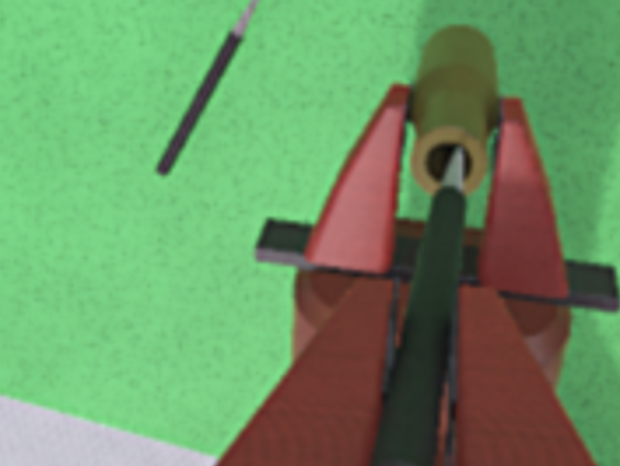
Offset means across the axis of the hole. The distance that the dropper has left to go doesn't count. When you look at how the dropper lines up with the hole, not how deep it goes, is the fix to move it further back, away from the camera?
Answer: Yes

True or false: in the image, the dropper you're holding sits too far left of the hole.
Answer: False

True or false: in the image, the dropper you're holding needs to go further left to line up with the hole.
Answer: True

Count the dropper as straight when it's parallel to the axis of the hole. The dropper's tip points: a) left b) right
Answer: b

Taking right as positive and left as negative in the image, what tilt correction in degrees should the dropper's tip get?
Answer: -2°

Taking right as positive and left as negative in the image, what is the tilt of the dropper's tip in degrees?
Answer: 2°
